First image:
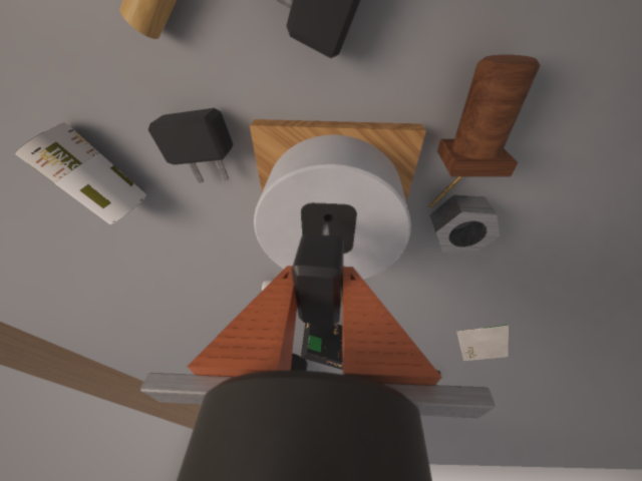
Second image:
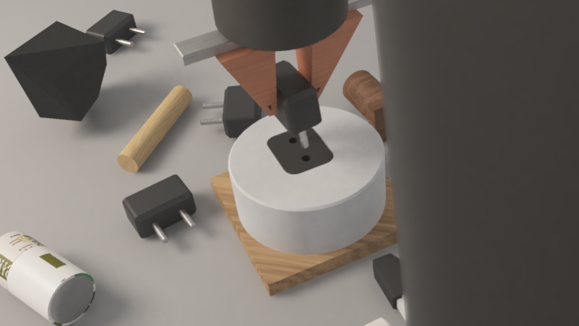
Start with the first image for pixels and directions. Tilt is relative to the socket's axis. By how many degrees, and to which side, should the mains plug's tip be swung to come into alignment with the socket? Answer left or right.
3 degrees, left
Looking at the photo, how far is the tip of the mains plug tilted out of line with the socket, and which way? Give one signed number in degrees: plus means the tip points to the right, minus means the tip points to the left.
3°
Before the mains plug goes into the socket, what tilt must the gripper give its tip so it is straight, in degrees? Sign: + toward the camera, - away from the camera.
+2°
